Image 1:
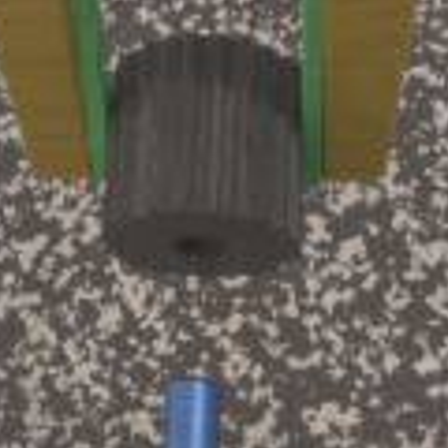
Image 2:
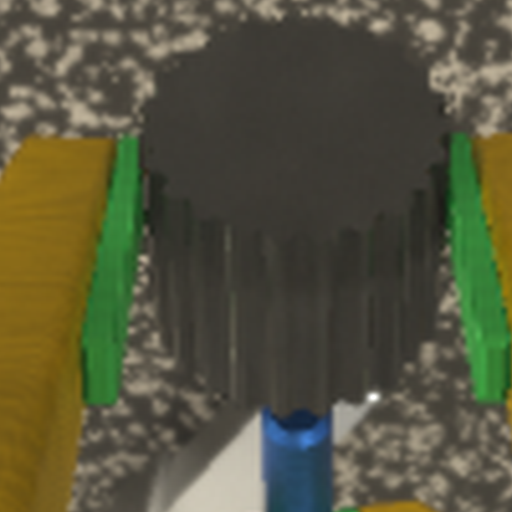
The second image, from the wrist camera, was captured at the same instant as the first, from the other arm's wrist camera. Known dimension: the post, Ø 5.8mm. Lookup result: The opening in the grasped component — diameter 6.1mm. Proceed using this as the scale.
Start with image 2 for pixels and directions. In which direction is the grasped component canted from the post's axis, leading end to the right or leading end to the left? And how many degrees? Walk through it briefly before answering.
Leading end at (296, 302)
10 mm back along its center line: (295, 214)
If it were straight, that would be at (295, 214)
The difference has a component of 0.0 px to the right
At about 14.34 px/mm, that's 0.0 / 14.34 = 0.0 mm
Its back end leans asin(0.0 / 10) = 0° that way
Answer: 0 degrees
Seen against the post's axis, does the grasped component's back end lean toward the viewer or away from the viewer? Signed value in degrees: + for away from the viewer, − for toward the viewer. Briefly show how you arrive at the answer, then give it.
Leading end at (296, 302)
10 mm back along its center line: (295, 214)
If it were straight, that would be at (295, 214)
The difference has a component of 0.0 px toward the viewer
At about 10.74 px/mm, that's 0.0 / 10.74 = 0.0 mm
Its back end leans asin(0.0 / 10) = 0° that way
Answer: 0
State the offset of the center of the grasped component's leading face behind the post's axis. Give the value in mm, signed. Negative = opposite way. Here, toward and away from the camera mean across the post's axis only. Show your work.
Image 2: leading end at (296, 302), post at (296, 412)
Image 1: leading end at (201, 247), post at (194, 380)
Let g be the gap along the axis, d the offset away from image 2's camera, and s the offset to the right in image 2
s ≈ 0.0 mm
In image 2 it looks 8.2 mm out along the axis: 0.57 g + 0.82 d = 8.2
In image 1 it looks 13.8 mm out along the axis: 0.97 g - 0.25 d + 0.02 s = 13.8
Solving: g = 14.3 mm, d = 0.1 mm
Answer: 0.1
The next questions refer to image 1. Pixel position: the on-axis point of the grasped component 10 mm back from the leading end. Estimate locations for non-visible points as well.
(206, 158)
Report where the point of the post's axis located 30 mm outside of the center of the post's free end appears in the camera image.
(208, 109)
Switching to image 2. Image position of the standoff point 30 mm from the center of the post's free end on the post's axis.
(294, 160)
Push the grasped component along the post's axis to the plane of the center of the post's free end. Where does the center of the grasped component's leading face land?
(296, 412)
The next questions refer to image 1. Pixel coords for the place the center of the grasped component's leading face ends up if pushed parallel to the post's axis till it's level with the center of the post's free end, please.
(194, 380)
